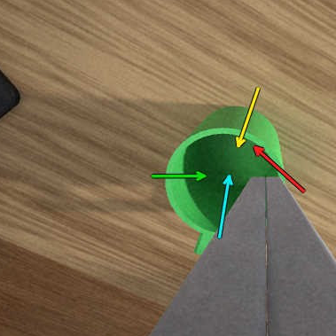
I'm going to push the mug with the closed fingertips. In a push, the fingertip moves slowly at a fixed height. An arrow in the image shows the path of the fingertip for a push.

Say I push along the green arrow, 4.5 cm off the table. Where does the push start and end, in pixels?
From (152, 176) to (204, 176)

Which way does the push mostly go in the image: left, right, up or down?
right

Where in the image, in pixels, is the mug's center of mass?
(230, 168)

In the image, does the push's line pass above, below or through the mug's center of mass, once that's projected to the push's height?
Through it

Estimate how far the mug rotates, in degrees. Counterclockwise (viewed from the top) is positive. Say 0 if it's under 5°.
0
